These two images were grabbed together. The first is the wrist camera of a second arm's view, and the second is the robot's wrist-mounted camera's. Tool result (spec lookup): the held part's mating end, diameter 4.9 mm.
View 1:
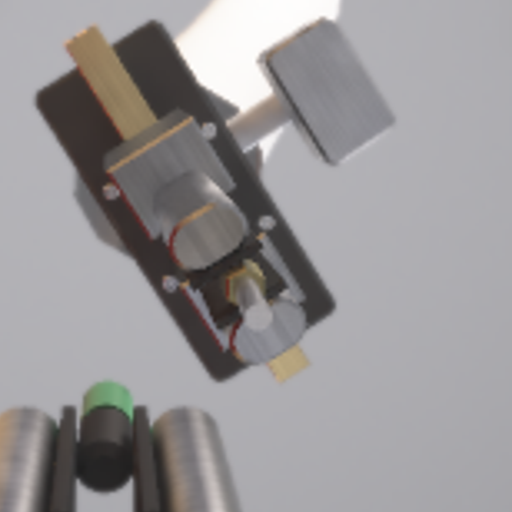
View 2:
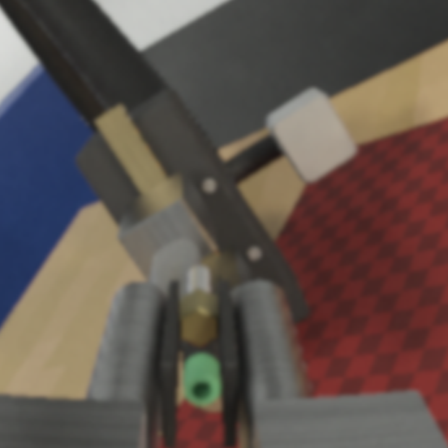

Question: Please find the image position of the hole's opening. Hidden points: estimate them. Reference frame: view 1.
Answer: (108, 403)
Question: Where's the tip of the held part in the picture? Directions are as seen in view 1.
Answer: (258, 317)
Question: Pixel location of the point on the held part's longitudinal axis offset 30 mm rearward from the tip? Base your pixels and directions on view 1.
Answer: (239, 277)
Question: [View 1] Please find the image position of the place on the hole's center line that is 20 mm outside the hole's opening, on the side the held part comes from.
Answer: (110, 367)
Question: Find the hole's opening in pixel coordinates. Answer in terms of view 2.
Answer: (202, 390)
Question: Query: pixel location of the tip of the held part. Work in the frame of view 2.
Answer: (199, 275)
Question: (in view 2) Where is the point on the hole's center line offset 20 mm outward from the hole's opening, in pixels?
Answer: (202, 430)
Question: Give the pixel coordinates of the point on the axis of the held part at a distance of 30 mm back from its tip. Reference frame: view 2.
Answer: (199, 323)
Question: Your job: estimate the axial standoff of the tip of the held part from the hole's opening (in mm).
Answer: 0.5 mm
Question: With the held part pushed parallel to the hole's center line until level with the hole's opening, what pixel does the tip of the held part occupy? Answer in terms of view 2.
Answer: (199, 275)
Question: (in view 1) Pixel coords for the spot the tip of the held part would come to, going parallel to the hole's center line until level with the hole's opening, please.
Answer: (258, 318)
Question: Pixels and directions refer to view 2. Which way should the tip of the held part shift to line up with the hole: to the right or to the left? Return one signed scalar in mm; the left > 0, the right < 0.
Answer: -0.5
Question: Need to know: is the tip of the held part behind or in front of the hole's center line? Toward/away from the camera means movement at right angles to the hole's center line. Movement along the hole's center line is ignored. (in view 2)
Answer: In front
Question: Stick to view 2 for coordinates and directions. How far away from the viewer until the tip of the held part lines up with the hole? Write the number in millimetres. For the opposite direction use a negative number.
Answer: 30.6
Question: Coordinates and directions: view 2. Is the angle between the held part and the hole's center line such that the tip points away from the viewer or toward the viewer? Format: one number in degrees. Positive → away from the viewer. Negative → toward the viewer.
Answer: 0.1
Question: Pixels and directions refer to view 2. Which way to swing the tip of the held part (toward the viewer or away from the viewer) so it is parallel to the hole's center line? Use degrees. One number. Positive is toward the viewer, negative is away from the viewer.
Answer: 0.1
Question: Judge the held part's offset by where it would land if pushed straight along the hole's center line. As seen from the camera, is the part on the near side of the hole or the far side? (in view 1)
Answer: near
